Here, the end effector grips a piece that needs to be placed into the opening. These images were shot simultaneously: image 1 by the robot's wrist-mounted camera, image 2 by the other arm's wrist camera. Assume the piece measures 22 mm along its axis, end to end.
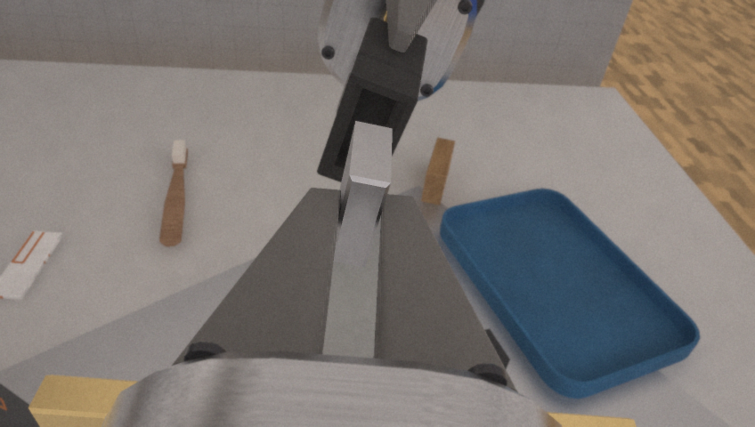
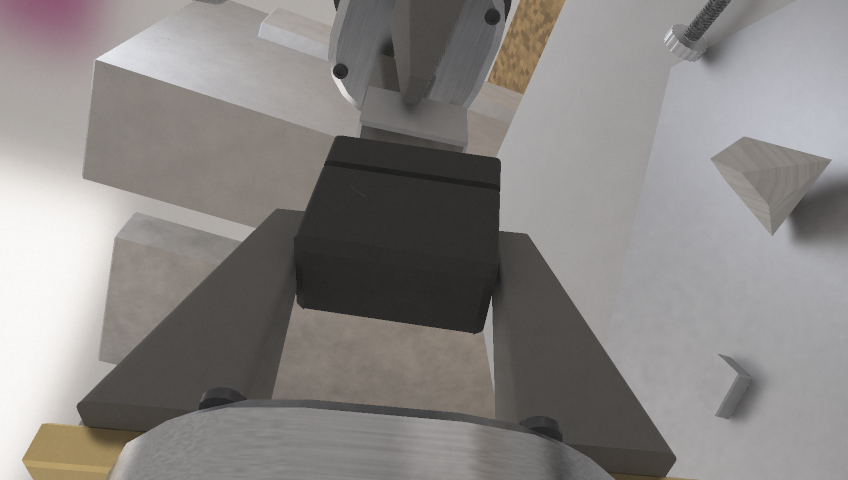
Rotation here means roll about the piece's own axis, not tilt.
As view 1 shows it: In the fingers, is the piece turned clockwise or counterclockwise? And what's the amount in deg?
8 deg clockwise

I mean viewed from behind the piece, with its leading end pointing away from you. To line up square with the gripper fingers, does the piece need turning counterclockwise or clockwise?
Counterclockwise

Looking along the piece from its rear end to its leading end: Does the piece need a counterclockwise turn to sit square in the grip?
Yes

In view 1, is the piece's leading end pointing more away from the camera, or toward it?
Away
